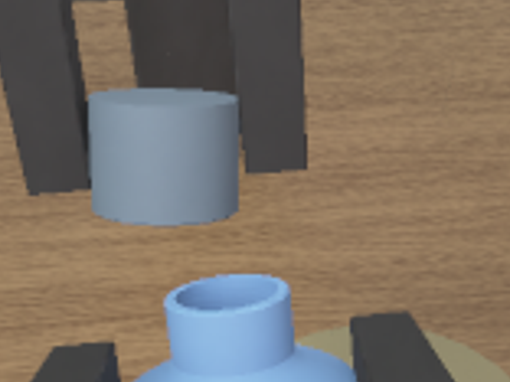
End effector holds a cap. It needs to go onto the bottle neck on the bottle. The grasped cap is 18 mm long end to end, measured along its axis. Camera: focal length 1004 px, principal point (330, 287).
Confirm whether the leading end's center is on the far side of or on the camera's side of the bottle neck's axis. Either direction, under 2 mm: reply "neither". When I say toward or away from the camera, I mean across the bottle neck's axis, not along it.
Far side
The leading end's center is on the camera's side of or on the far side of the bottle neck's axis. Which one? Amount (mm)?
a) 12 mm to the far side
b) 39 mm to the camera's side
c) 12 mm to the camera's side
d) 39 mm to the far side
a
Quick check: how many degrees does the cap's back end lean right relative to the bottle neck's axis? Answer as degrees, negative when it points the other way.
7
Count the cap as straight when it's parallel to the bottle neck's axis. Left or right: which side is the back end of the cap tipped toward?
Right
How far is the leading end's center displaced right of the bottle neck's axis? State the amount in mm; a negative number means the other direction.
-8
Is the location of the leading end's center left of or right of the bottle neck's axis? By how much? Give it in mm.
Left, 8 mm
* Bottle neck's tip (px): (226, 292)
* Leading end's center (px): (166, 209)
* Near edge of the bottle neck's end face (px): (231, 312)
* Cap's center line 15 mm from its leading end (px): (165, 114)
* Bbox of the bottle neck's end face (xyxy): [164, 273, 289, 313]
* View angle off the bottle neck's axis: 72°
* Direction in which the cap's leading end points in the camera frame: [-0.04, 0.95, 0.30]
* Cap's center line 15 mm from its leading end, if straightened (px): (153, 115)
